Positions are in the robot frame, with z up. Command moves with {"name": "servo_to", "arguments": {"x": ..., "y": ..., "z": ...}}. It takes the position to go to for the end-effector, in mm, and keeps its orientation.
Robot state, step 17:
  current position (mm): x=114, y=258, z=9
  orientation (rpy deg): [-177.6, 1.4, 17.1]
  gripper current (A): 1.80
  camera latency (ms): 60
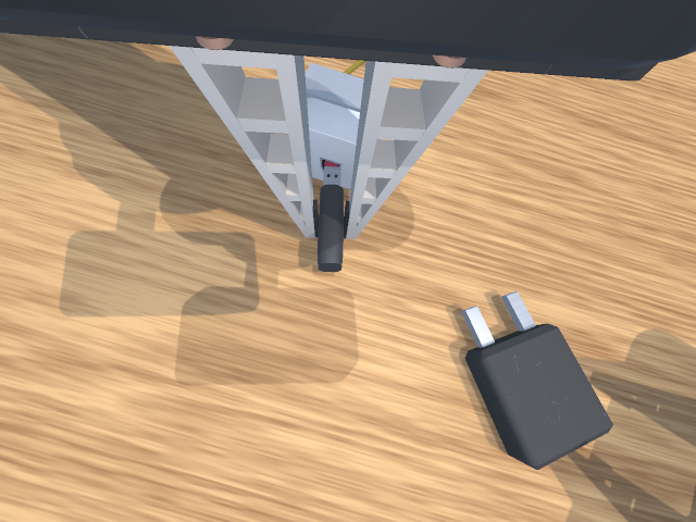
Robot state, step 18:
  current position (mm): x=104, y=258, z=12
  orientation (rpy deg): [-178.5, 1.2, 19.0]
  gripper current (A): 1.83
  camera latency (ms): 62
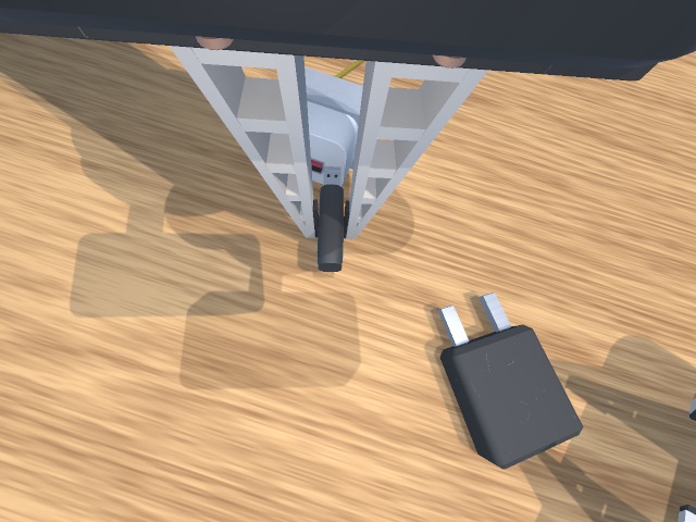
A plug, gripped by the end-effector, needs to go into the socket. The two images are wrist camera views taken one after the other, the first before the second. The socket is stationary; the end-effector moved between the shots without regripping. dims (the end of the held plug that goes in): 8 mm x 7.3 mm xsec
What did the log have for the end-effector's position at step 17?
x=114, y=258, z=9
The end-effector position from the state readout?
x=104, y=258, z=12
